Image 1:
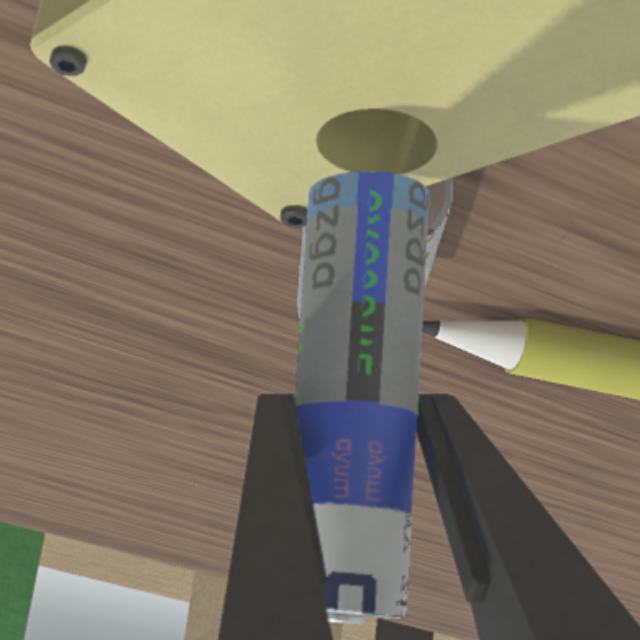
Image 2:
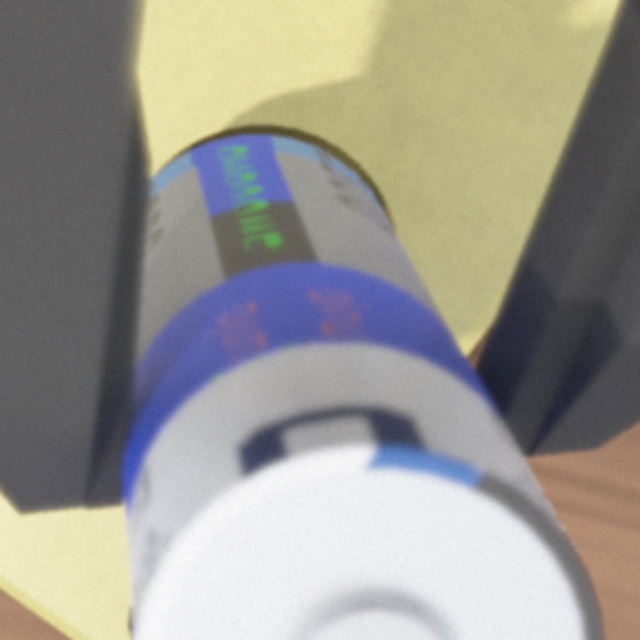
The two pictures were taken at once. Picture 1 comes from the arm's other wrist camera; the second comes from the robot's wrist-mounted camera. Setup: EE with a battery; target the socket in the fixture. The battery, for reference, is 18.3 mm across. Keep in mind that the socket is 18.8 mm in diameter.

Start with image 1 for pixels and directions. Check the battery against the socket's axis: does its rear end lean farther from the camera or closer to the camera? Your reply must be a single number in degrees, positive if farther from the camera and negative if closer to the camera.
10

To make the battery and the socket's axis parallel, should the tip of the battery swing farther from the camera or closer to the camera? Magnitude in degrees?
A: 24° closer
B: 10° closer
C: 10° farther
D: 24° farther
C

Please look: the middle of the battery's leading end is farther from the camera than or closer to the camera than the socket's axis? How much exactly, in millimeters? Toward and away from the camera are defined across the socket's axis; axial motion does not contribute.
Closer, 0.1 mm

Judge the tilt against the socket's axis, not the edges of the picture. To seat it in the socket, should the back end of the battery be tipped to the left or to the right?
left

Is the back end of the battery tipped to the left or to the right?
right
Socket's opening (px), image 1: (375, 144)
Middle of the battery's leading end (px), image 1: (368, 191)
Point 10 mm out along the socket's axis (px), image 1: (368, 199)
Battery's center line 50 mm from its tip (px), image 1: (348, 512)
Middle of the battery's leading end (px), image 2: (251, 271)
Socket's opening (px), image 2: (258, 260)
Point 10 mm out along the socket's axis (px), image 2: (253, 273)
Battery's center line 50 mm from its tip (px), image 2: (330, 536)
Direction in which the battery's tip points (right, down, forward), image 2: [0.13, -0.31, 0.94]
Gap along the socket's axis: 8.6 mm
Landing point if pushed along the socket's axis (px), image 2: (255, 260)
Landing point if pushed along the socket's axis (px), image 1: (374, 143)
